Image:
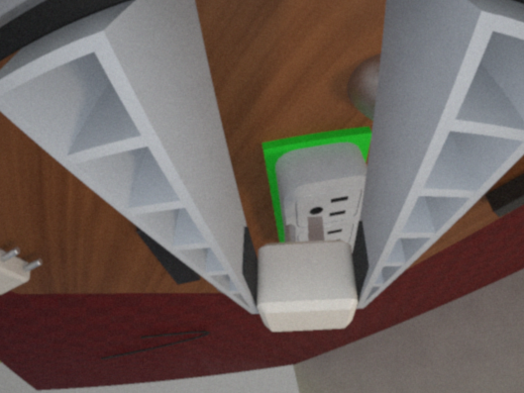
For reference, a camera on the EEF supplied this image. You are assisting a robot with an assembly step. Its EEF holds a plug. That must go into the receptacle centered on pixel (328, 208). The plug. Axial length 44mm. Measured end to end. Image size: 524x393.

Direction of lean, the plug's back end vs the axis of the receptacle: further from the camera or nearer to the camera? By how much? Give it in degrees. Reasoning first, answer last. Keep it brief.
If it were straight, the plug would be seen about 62° from end-on
It's seen about 55° from end-on
Its back end leans 62 - 55 = 7° nearer to the camera, so its tip points further from the camera
Final answer: nearer, 7 degrees

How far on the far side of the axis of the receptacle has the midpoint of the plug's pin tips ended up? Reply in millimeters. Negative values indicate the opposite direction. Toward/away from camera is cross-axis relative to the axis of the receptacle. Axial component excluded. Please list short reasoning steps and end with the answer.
Tip at (303, 225), receptacle at (328, 208)
Gap along the axis ≈ 10.7 mm
Pushed straight in, it lands at (298, 206)
Its miss has a component of 10.4 px nearer to the camera
Scale that way ≈ 1.09 px/mm
Offset = 10.4 / 1.09 = 9.5 mm
Final answer: -9.5
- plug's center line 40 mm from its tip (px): (307, 310)
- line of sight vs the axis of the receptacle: 60 degrees
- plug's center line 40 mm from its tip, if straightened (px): (325, 311)
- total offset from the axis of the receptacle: 16.3 mm
